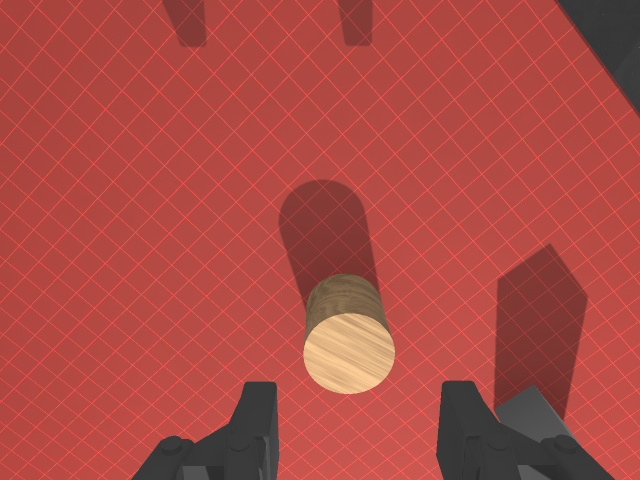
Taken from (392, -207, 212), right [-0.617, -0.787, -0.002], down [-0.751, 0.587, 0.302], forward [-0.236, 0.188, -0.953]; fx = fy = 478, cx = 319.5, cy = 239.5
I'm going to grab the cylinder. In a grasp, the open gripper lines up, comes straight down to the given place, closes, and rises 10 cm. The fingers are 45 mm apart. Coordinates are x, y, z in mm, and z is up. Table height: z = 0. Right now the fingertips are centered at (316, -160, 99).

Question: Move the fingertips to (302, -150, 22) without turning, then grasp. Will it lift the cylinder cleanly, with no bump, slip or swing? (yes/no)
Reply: yes

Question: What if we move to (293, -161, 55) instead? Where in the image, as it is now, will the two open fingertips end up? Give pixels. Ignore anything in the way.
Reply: (328, 381) and (446, 380)

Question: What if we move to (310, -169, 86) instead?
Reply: (316, 388) and (463, 387)

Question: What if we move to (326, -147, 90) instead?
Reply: (225, 401) and (375, 401)

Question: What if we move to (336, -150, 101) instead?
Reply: (203, 394) and (369, 394)

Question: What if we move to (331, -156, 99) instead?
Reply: (230, 390) and (394, 389)

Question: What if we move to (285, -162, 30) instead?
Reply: (342, 359) and (446, 359)
